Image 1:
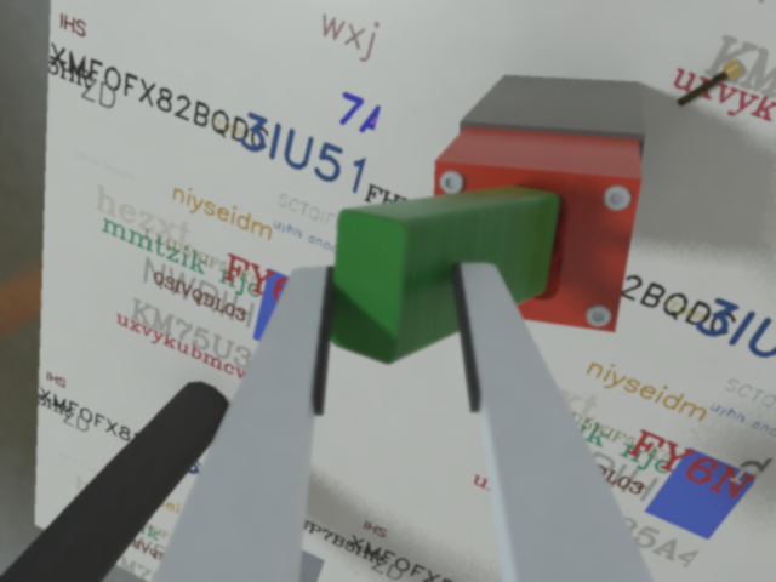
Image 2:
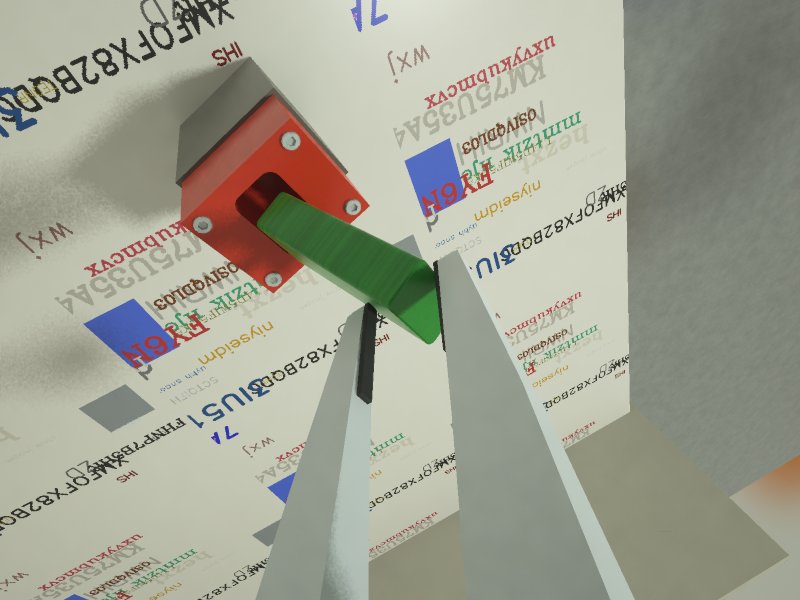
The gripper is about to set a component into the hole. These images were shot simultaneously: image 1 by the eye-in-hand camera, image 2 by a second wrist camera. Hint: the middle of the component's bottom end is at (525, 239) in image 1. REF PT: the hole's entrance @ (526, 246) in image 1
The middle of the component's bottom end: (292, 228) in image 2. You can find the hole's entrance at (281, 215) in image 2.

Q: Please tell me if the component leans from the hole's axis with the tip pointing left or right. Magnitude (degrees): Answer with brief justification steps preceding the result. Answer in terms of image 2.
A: Tip at (292, 228)
50 mm back along its center line: (373, 274)
If it were straight, that would be at (320, 296)
The difference has a component of 58.3 px right
At about 3.19 px/mm, that's 58.3 / 3.19 = 18.3 mm
Its tail end leans asin(18.3 / 50) = 21° that way, so its tip points left
Answer: left, 21°
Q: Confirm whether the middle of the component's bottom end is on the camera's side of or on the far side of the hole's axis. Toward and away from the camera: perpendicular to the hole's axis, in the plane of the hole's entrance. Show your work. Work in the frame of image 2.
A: Image 2: tip at (292, 228), hole at (281, 215)
Image 1: tip at (525, 239), hole at (526, 246)
Let g be the gap along the axis, d the offset away from image 2's camera, and s the offset to the right in image 2
s ≈ 1.9 mm
In image 2 it looks 6.1 mm out along the axis: 0.41 g + 0.91 d - 0.01 s = 6.1
In image 1 it looks -1.7 mm out along the axis: 0.38 g - 0.9 d - 0.22 s = -1.7
Solving: g = 6.1 mm, d = 4.0 mm
Answer: far side
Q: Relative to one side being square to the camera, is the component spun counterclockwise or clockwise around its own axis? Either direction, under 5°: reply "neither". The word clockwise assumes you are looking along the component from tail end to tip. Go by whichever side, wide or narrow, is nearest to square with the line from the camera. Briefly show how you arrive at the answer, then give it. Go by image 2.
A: Across its tip, its midline runs from (280, 244) to (304, 213)
Square to the camera, that would run from (282, 245) to (302, 211)
So it's rolled about 10° clockwise
Answer: clockwise
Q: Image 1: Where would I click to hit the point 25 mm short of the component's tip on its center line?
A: (484, 251)
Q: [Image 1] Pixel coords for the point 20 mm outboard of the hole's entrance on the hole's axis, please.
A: (517, 274)
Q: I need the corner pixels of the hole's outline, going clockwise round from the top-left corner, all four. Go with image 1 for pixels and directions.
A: (494, 188), (571, 195), (557, 302), (486, 292)
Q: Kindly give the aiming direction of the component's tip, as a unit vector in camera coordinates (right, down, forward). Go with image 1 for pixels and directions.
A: [0.57, -0.18, 0.80]
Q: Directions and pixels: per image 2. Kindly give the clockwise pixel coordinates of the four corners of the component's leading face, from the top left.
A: (281, 191), (325, 232), (302, 262), (255, 224)
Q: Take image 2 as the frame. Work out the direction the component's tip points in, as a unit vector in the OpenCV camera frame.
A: [-0.67, -0.39, 0.63]
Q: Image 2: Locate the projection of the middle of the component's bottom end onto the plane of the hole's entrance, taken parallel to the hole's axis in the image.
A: (290, 222)
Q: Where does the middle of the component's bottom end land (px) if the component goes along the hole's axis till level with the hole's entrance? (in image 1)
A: (527, 232)
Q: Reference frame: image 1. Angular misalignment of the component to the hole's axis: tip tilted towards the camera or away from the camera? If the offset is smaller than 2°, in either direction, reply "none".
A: away
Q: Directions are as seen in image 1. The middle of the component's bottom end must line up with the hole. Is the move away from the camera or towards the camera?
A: away
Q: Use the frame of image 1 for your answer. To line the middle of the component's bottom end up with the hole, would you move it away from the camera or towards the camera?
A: away
